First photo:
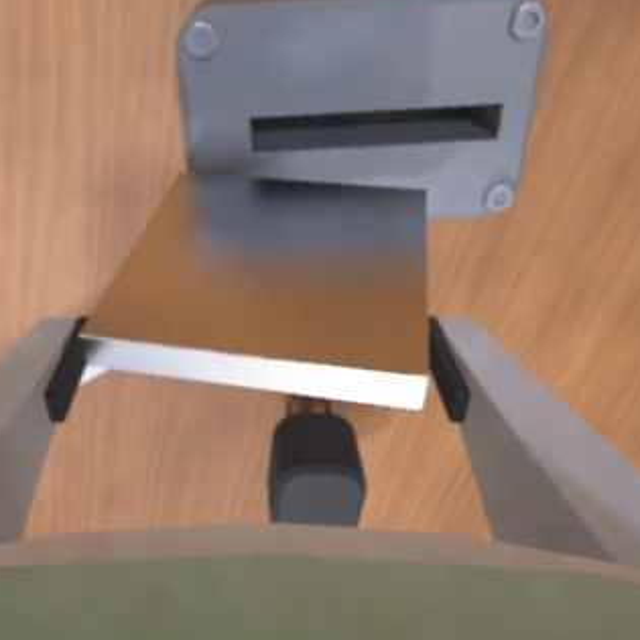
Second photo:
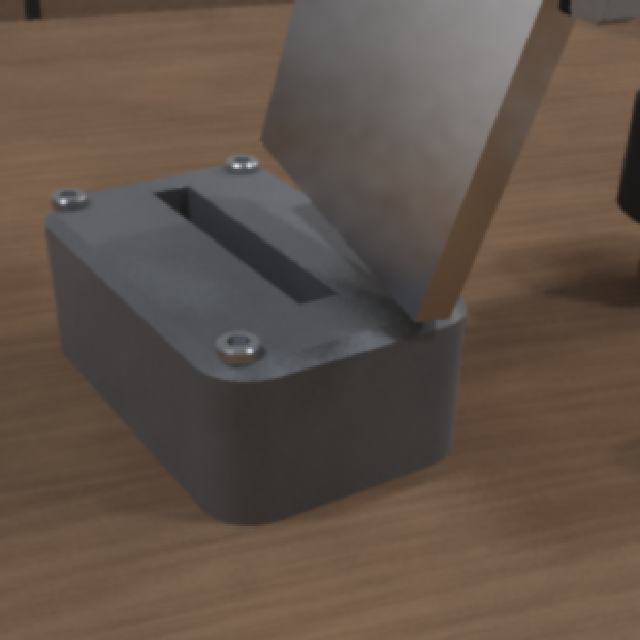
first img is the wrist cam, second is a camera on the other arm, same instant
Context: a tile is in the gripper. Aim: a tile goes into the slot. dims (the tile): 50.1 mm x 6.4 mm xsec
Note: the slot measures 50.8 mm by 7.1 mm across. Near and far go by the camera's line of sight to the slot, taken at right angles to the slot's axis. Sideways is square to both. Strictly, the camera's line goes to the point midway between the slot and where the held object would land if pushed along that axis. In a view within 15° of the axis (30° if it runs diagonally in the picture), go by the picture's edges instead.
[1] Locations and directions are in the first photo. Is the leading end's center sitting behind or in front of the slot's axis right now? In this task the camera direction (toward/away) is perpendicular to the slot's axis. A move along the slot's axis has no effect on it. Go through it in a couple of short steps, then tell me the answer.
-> The first photo: leading end at (298, 194), slot at (375, 129)
The second photo: leading end at (347, 224), slot at (237, 238)
Let g be the gap along the axis, d the offset away from the first photo's camera, and s the offset to the right in the first photo
s ≈ -19.2 mm
In the first photo it looks 0.6 mm out along the axis: 0.31 g + 0.92 d + 0.22 s = 0.6
In the second photo it looks 1.8 mm out along the axis: 0.92 g + 0.31 d + 0.25 s = 1.8
Solving: g = 6.1 mm, d = 3.2 mm
Answer: behind

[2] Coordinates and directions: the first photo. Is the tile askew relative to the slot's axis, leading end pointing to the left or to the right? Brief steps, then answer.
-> Leading end at (298, 194)
50 mm back along its center line: (248, 364)
If it were straight, that would be at (326, 321)
The difference has a component of 93.1 px to the left
At about 7.0 px/mm, that's 93.1 / 7.0 = 13.3 mm
Its back end leans asin(13.3 / 50) = 15° that way, so its leading end points to the right
Answer: right

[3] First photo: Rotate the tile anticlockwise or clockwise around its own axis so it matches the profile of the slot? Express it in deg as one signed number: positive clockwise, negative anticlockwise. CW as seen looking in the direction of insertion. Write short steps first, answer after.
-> Across its leading end, its midline runs from (181, 185) to (423, 203)
Matched to the slot, that would run from (181, 189) to (424, 199)
So it's rolled about 2° clockwise
Answer: -2

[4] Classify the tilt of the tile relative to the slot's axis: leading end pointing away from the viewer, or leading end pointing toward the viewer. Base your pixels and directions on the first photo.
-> toward

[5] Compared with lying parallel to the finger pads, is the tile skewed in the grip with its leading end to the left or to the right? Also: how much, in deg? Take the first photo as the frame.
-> right, 11°

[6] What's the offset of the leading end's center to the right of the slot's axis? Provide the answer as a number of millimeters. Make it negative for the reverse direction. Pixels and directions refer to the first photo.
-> -19.2

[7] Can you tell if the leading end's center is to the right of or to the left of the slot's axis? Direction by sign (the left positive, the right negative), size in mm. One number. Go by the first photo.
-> 19.2
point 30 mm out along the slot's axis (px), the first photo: (409, 176)
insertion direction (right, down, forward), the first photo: [-0.02, -0.53, 0.85]
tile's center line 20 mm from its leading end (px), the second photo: (386, 104)
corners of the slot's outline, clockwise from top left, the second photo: (151, 192), (187, 184), (340, 293), (299, 303)
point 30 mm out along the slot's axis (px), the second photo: (232, 47)
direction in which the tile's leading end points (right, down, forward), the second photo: [-0.26, 0.71, 0.66]
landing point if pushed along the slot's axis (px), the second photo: (346, 260)
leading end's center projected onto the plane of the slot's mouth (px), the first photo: (296, 184)
